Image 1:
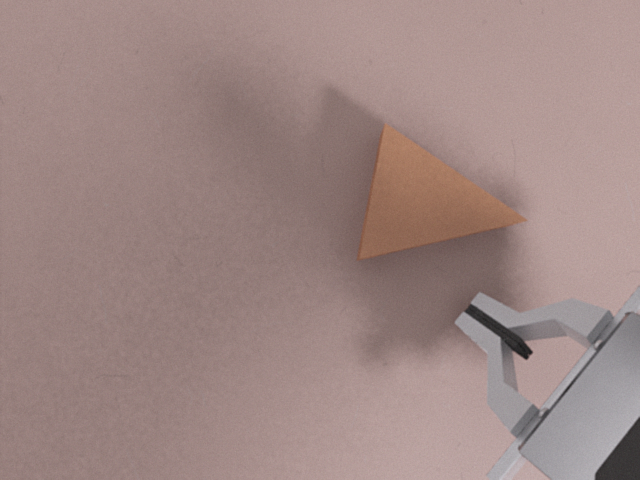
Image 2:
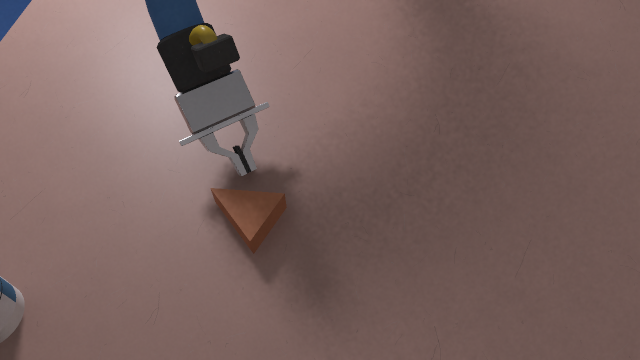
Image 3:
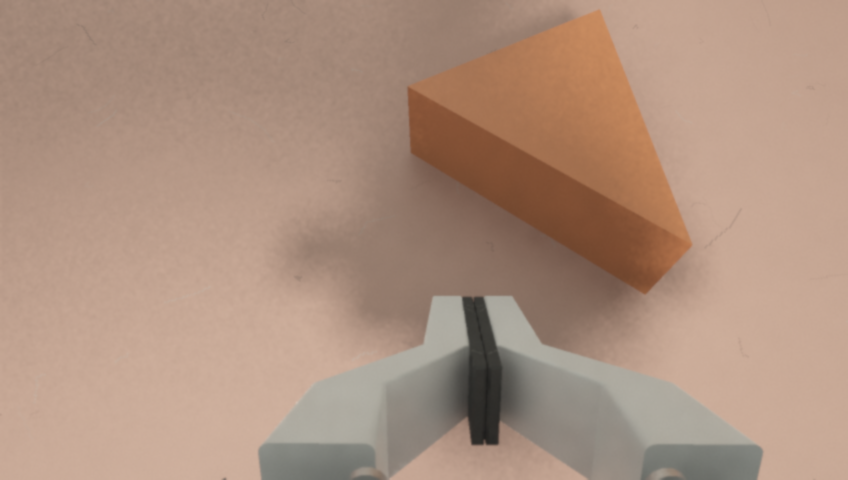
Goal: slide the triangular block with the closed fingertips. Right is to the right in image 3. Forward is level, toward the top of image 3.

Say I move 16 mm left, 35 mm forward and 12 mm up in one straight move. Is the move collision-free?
Yes.

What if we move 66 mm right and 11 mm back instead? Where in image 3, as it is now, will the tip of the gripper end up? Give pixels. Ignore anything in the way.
[776, 373]
